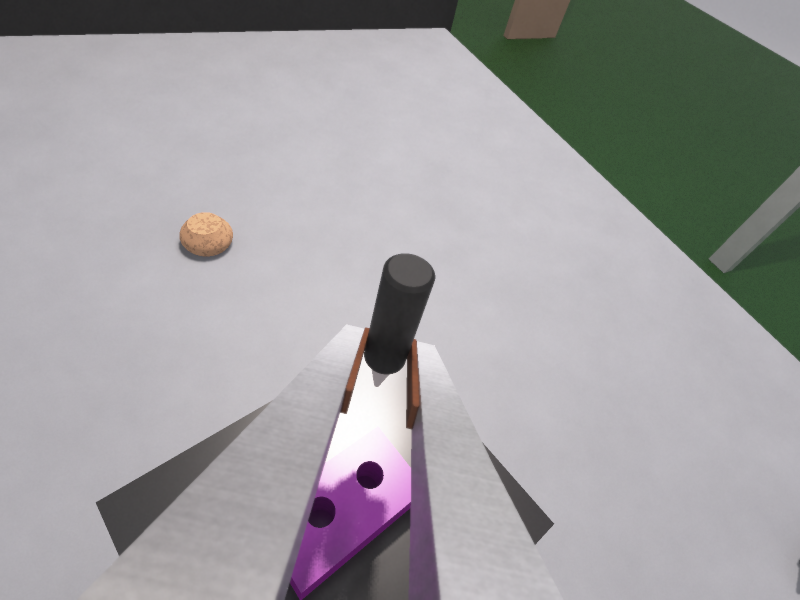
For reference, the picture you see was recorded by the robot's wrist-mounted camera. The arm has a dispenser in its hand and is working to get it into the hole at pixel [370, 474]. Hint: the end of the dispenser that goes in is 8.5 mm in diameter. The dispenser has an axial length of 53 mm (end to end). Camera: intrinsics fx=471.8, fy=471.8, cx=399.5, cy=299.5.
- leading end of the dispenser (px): [376, 384]
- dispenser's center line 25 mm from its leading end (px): [390, 339]
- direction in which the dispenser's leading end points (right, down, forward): [-0.18, 0.62, 0.76]
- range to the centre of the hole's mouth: 17.4 cm
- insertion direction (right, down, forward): [-0.17, 0.62, 0.77]
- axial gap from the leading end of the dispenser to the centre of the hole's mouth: 35.2 mm
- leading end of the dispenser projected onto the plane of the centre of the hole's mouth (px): [363, 431]
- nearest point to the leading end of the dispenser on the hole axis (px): [385, 433]
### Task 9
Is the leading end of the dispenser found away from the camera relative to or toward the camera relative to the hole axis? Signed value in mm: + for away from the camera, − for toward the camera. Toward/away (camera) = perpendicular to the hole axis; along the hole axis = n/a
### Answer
+14.2
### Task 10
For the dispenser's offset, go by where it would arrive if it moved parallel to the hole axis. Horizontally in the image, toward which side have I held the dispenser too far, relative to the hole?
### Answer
The left.
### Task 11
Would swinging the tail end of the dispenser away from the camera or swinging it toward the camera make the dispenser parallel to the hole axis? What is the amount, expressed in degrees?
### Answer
0 deg
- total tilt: 0 deg
